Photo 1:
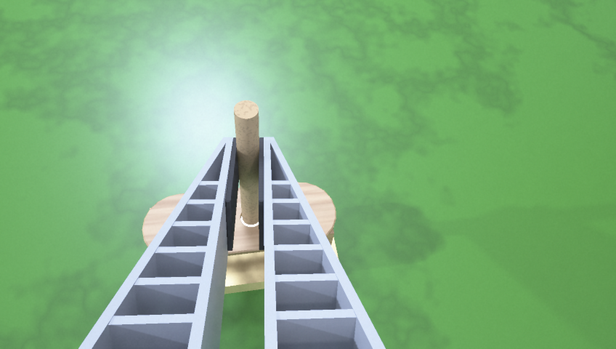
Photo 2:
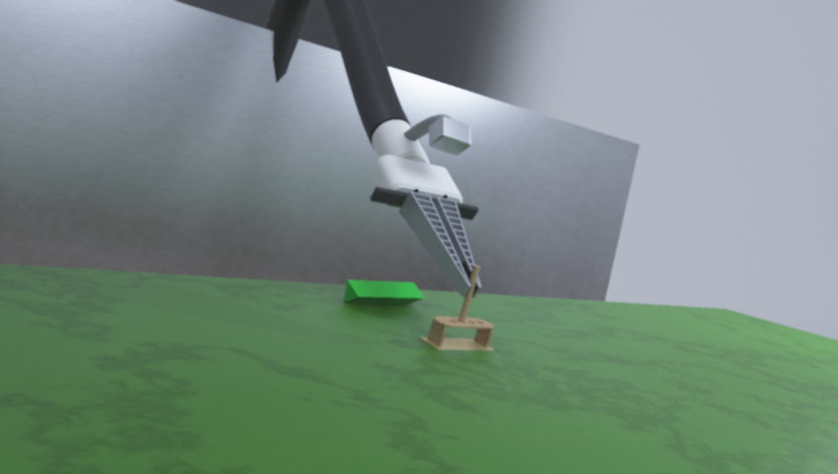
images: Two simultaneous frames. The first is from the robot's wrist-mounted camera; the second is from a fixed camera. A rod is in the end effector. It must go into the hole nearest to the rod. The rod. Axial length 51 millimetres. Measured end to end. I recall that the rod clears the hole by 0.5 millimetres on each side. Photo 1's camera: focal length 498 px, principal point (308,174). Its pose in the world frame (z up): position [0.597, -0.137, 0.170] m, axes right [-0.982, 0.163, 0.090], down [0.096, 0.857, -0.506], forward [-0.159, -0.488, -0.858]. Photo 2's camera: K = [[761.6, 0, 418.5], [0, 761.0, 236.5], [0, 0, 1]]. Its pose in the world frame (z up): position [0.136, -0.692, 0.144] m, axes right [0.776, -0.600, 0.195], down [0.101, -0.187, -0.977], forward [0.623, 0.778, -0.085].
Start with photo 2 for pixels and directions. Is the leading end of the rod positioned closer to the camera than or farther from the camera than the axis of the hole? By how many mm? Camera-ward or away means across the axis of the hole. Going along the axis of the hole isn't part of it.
0.1 mm farther
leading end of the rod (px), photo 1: (251,217)
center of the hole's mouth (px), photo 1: (251,217)
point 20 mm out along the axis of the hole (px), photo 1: (250,182)
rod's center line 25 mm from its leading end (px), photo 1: (249,172)
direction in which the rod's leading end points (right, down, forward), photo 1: [-0.07, 0.58, 0.81]
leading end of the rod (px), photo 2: (461,321)
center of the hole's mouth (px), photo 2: (461,321)
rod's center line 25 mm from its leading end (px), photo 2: (469,294)
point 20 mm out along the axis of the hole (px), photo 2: (467,300)
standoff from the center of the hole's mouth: 0.2 mm
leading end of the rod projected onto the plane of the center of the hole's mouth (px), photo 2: (461,321)
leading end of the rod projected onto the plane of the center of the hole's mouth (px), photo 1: (251,217)
